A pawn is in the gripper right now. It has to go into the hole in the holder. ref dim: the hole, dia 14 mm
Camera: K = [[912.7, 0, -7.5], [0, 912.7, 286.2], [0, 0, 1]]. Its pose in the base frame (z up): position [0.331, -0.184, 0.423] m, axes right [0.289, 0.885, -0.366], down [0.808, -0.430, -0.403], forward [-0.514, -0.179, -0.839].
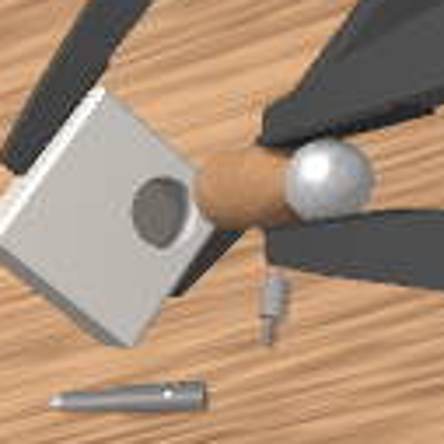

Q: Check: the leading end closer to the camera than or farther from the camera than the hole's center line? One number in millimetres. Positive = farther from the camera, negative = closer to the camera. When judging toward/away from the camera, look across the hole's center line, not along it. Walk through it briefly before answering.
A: Leading end at (227, 190), hole at (164, 212)
Gap along the axis ≈ 19.7 mm
Pushed straight in, it lands at (173, 199)
Its miss has a component of 11.0 px farther from the camera
Scale that way ≈ 4.69 px/mm
Offset = 11.0 / 4.69 = 2.3 mm
Final answer: +2.3

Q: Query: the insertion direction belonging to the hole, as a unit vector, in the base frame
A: [-0.58, -0.42, -0.70]

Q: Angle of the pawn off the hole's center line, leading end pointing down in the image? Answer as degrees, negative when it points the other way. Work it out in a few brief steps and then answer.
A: Leading end at (227, 190)
30 mm back along its center line: (336, 180)
If it were straight, that would be at (339, 169)
The difference has a component of 10.0 px down in the image
At about 7.11 px/mm, that's 10.0 / 7.11 = 1.4 mm
Its tail end leans asin(1.4 / 30) = 3° that way, so its leading end points up in the image
Final answer: -3

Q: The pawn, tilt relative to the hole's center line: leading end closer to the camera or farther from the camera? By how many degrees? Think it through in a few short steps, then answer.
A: If it were straight, the pawn would be seen about 31° from end-on
It's seen about 30° from end-on
Its tail end leans 31 - 30 = 1° closer to the camera, so its leading end points farther from the camera
Final answer: 1 degree farther

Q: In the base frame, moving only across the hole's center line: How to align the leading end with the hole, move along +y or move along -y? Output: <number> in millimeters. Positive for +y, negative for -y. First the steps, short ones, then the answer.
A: Move down in the image ≈ 2.1 mm, along [0.82, -0.29, -0.50]
Move farther from the camera ≈ -2.3 mm, along [-0.01, 0.86, -0.51]
y: 2.1 × -0.29 + -2.3 × 0.86 = -2.6 mm
Final answer: -2.6
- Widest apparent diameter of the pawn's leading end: 73 px
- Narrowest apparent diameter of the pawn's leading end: 65 px
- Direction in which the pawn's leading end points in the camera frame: [-0.26, -0.06, 0.96]
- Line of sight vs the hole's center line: 27 degrees
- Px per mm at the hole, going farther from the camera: 4.7
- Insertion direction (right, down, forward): [-0.28, -0.01, 0.96]
